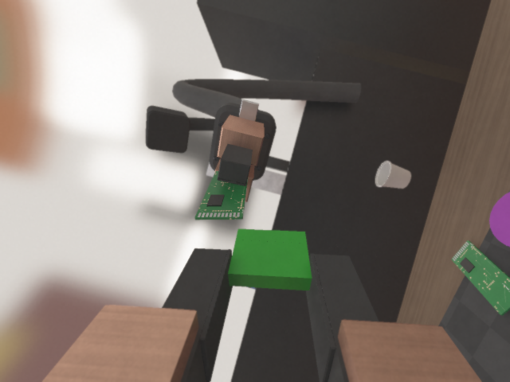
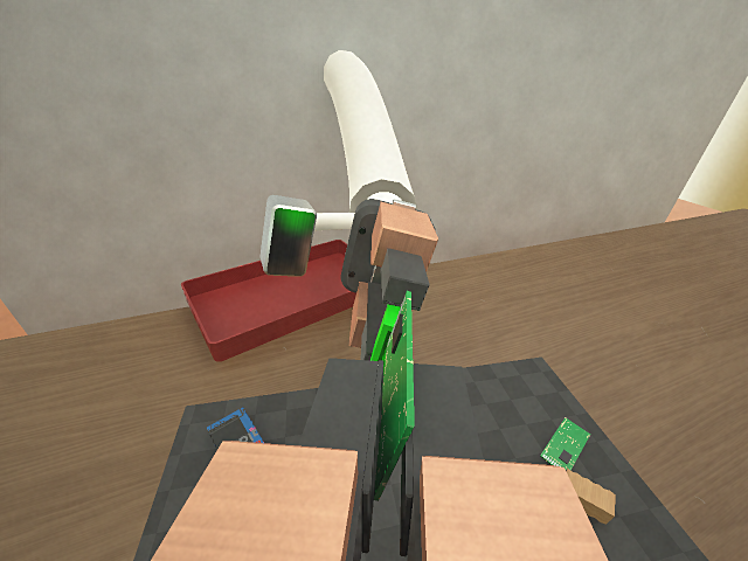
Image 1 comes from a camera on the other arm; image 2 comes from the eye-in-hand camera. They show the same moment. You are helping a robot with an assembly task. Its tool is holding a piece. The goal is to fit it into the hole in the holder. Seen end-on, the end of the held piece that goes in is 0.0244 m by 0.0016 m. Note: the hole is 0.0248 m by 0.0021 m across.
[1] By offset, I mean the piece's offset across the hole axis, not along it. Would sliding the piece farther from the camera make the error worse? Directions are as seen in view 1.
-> Yes
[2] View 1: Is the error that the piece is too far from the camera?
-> Yes
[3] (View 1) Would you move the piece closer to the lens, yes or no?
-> Yes
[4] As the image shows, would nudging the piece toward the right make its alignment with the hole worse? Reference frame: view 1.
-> No
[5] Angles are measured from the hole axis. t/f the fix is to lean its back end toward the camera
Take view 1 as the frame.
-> true
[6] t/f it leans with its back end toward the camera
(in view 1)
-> false
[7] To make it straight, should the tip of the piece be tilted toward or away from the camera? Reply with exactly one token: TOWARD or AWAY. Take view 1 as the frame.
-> AWAY
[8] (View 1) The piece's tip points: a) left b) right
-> b
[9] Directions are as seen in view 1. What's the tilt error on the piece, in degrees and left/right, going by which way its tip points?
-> 3° right
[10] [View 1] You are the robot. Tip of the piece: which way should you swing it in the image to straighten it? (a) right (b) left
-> b
